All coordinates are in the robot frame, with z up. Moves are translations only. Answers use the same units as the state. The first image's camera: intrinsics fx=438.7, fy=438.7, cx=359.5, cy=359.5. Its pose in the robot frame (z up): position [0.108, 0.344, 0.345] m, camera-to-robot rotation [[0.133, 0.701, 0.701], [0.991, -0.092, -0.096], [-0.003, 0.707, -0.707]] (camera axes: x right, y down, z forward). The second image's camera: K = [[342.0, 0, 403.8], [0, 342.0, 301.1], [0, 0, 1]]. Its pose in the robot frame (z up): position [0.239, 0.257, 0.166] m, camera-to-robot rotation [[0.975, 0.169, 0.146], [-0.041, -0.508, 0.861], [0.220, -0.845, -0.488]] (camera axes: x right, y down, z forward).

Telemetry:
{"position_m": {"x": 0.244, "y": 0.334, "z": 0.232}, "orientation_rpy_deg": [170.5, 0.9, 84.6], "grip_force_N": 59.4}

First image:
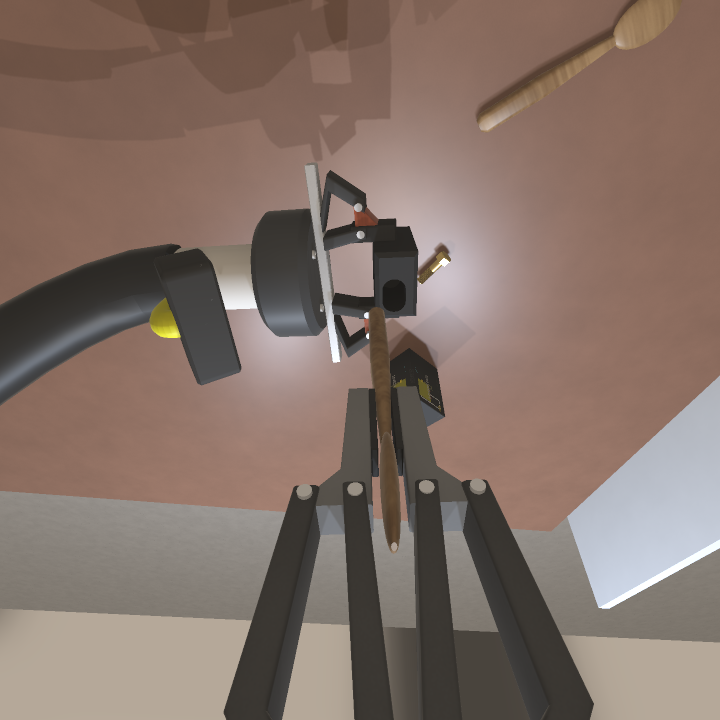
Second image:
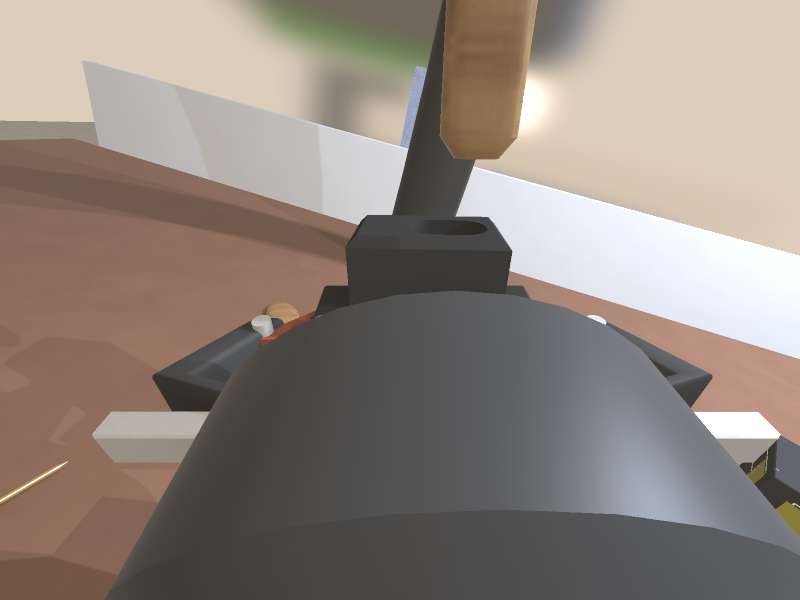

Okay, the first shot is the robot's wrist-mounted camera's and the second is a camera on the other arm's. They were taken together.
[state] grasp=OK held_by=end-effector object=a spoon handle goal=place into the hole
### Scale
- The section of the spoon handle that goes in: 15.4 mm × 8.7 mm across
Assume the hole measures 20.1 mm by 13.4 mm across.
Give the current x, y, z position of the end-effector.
{"x": 0.244, "y": 0.334, "z": 0.232}
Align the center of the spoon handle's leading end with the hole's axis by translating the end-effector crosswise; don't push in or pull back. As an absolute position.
{"x": 0.241, "y": 0.345, "z": 0.231}
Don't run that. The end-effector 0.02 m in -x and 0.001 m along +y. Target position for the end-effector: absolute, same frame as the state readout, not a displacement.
{"x": 0.224, "y": 0.335, "z": 0.232}
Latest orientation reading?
[170.5, 0.9, 84.6]
